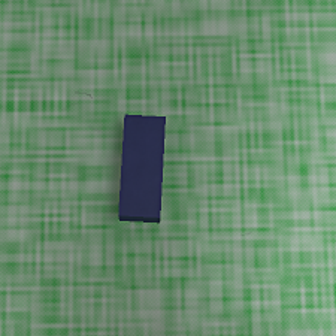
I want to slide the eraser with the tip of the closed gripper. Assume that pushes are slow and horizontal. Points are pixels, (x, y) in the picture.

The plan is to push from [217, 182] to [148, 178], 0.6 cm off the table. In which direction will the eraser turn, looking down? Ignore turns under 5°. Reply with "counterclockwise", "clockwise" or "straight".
clockwise
